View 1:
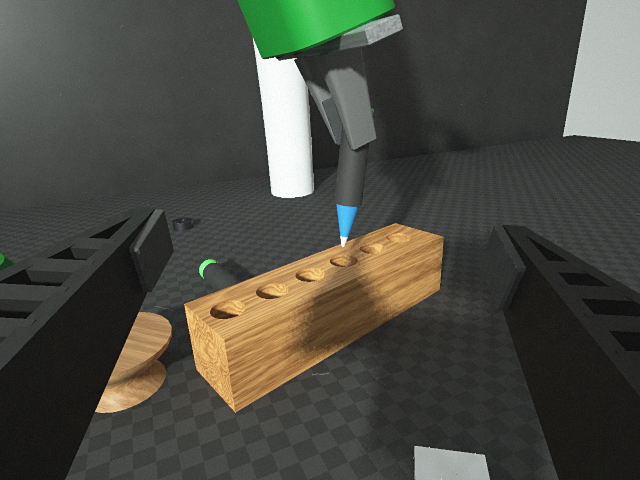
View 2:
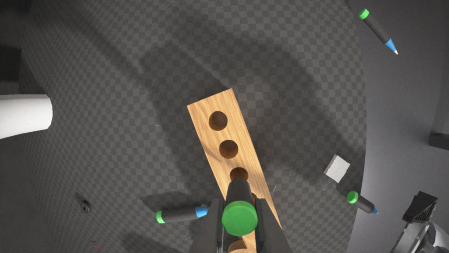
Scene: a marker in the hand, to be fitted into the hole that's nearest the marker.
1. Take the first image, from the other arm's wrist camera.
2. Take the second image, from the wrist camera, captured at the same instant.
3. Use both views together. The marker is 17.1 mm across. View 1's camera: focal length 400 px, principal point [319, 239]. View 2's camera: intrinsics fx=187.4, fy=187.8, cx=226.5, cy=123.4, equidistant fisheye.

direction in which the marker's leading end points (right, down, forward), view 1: [-0.09, 0.95, 0.30]
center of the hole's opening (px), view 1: [343, 260]
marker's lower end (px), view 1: [343, 246]
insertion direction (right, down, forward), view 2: [0.04, -0.09, 1.00]
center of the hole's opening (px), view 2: [238, 176]
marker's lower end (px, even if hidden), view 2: [238, 180]
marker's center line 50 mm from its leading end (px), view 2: [239, 198]
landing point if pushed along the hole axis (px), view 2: [238, 176]
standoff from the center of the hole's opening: 10 mm
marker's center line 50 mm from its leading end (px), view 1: [351, 168]
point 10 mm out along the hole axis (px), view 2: [239, 179]
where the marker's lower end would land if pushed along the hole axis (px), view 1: [343, 260]
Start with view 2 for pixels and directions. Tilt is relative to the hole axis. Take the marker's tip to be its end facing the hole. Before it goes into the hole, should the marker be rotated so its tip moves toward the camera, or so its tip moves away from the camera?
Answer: It should be rotated so its tip moves toward the camera.
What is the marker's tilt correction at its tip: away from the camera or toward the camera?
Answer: The tip needs 8.3° toward the camera.
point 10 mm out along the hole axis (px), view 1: [343, 246]
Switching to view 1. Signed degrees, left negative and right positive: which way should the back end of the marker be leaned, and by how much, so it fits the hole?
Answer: -7.2°
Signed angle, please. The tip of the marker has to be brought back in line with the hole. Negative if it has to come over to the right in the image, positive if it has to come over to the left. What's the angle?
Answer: -7.2°
